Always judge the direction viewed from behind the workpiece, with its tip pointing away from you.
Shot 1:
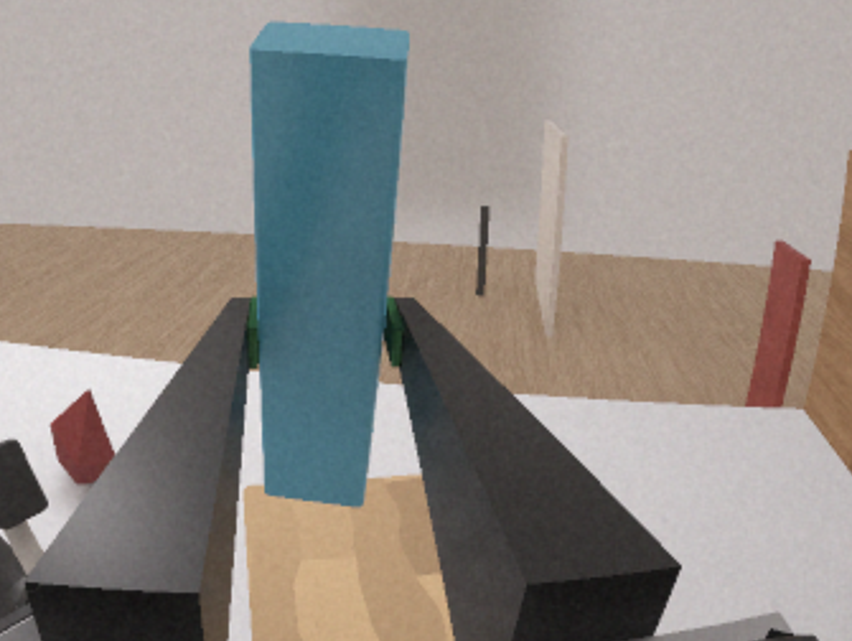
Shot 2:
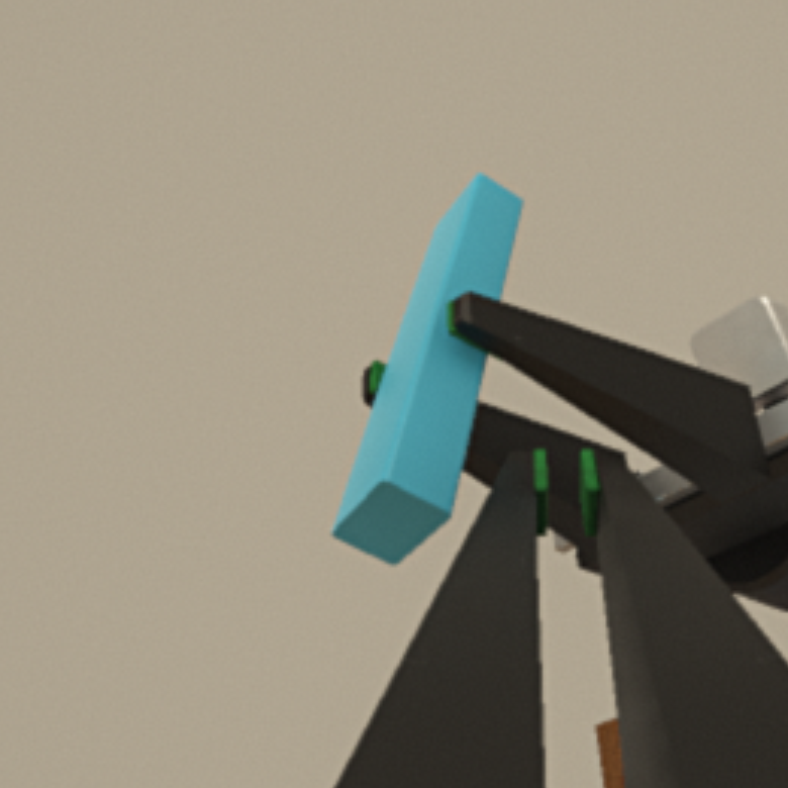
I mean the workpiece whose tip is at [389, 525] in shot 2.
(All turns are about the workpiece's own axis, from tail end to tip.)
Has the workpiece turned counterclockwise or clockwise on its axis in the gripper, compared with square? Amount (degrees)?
10° clockwise
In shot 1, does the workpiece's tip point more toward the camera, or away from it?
away
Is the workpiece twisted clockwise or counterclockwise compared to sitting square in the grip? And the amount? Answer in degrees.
10° clockwise
